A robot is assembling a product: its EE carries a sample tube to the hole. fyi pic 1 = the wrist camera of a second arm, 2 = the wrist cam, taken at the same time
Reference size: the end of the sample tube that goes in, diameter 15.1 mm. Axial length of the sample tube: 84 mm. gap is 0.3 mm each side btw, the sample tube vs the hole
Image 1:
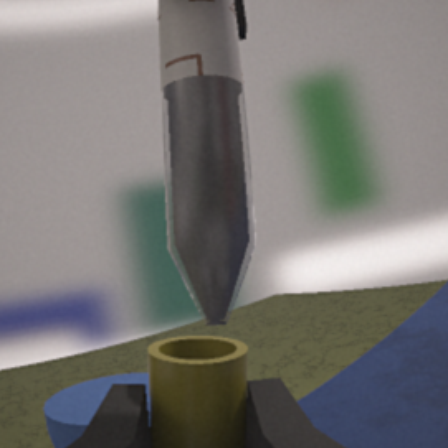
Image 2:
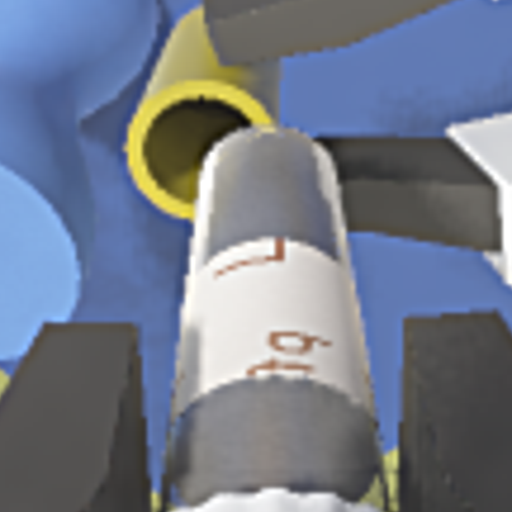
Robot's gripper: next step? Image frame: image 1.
Tilt the sample tube's tail end 2 degrees right, pivoting on its tip. Shift the sample tube 3.4 mm left and 8.8 mm farther from the camera. Then push it straight in.
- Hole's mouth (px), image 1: (197, 348)
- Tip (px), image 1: (216, 323)
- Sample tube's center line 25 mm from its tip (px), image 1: (208, 180)
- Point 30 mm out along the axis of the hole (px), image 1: (195, 198)
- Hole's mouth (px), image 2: (202, 152)
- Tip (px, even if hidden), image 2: (267, 141)
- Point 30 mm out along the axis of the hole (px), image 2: (180, 249)
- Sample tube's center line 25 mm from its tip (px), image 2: (269, 232)
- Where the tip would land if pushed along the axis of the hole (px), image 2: (268, 123)
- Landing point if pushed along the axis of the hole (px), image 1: (216, 361)
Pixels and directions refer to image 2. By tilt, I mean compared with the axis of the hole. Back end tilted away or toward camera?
away
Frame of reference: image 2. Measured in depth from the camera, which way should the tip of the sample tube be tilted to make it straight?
Away from the camera
